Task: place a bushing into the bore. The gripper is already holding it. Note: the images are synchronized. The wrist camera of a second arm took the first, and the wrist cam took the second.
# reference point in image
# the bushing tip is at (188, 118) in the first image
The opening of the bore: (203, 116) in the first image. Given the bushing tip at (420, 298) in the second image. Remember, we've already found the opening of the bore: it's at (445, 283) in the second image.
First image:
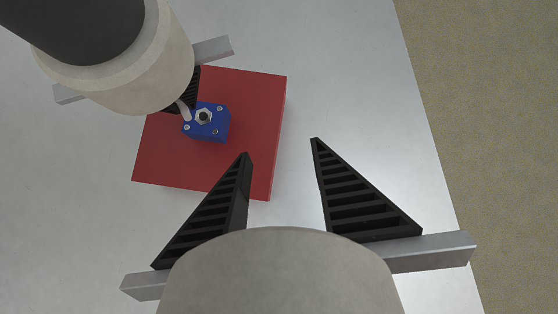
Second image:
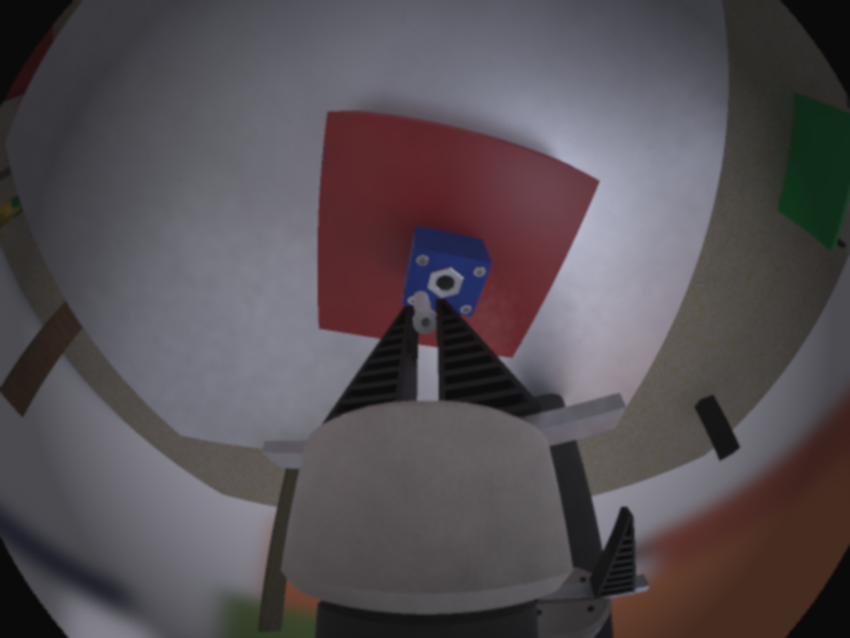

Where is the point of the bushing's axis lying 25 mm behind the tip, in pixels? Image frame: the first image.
(180, 101)
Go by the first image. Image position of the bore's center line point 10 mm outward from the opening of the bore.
(199, 112)
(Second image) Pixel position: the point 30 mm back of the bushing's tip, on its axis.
(425, 321)
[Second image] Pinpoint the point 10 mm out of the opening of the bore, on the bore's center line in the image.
(446, 294)
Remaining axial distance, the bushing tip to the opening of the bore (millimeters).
7.8 mm
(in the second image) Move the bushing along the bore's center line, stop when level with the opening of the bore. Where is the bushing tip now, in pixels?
(420, 289)
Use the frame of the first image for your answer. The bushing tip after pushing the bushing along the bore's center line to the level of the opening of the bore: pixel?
(190, 120)
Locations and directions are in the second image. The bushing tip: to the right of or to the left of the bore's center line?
Left
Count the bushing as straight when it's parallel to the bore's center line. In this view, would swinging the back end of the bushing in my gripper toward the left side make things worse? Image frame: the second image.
No
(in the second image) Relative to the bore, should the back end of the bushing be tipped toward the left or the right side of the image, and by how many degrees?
Toward the left side, 6 degrees
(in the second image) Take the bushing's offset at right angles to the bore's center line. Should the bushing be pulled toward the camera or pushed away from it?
pulled
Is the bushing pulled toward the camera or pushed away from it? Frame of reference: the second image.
pushed
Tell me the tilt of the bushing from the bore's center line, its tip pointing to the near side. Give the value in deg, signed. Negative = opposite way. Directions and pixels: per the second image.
-17
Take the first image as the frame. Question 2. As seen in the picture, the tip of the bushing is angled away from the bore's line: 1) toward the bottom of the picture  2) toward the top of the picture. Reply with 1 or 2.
1
